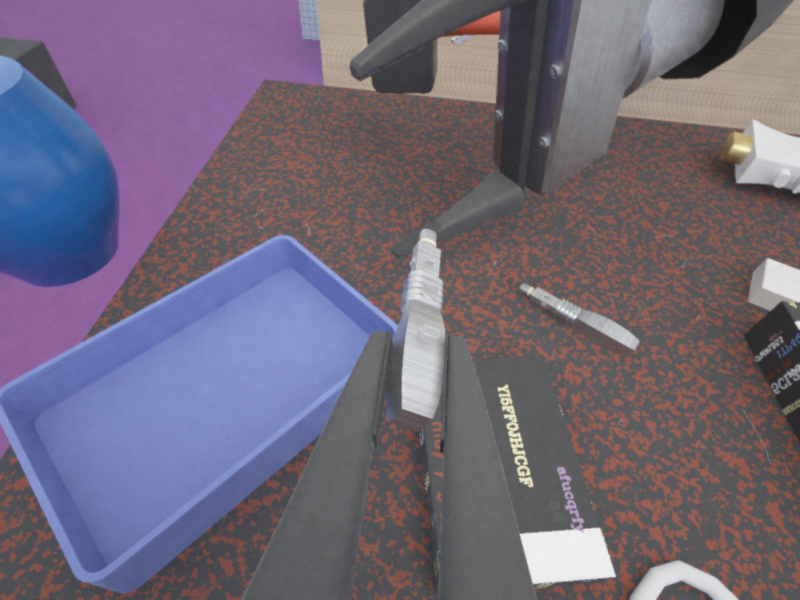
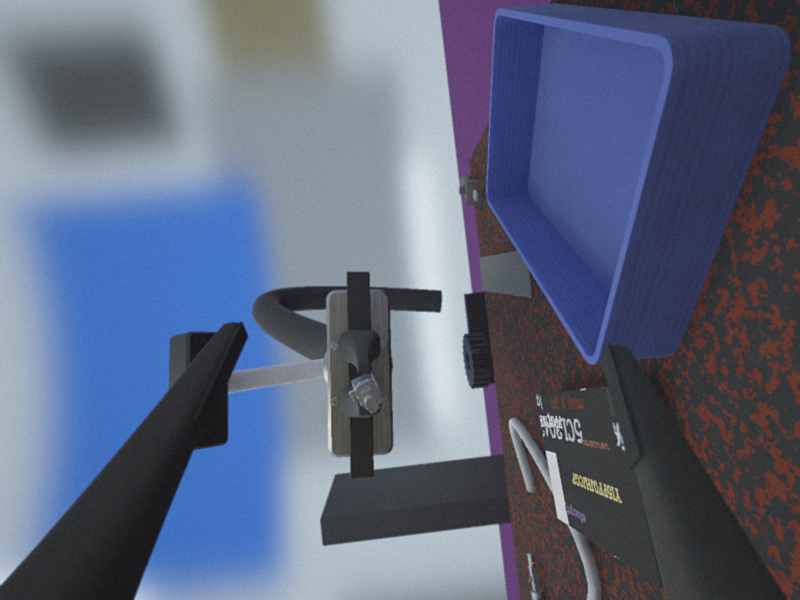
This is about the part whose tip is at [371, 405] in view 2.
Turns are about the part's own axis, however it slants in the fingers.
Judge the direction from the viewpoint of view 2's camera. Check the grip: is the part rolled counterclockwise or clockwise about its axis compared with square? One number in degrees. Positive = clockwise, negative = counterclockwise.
-26
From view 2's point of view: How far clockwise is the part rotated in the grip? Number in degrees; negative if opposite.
-26
